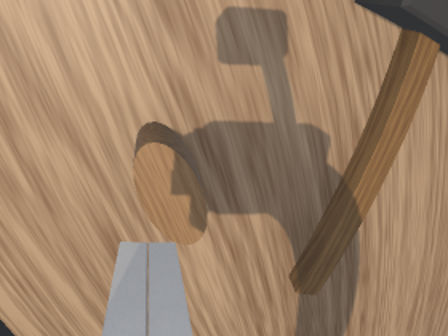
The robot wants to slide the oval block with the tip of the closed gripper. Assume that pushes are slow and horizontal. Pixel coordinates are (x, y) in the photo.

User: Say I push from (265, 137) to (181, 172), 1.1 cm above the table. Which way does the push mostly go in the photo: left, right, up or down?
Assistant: left

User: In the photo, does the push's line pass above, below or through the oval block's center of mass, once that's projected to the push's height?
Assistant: Through it

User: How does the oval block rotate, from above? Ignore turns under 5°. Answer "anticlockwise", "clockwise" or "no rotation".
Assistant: no rotation
